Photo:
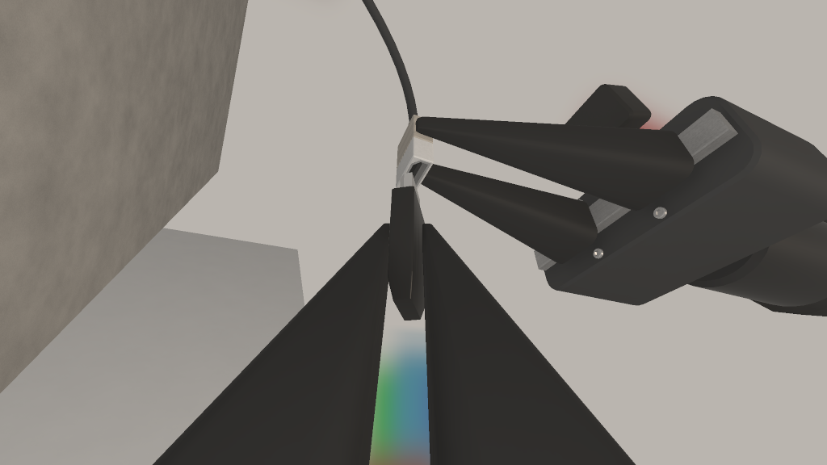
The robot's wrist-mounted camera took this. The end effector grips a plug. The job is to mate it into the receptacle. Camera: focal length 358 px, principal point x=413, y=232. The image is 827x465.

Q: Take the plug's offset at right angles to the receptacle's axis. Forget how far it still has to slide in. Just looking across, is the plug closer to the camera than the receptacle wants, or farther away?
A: closer
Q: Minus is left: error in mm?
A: -1.4 mm
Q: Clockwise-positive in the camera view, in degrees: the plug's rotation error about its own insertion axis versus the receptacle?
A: -34°
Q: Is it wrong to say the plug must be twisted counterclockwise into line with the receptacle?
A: Yes
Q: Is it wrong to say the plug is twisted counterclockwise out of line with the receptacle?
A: No
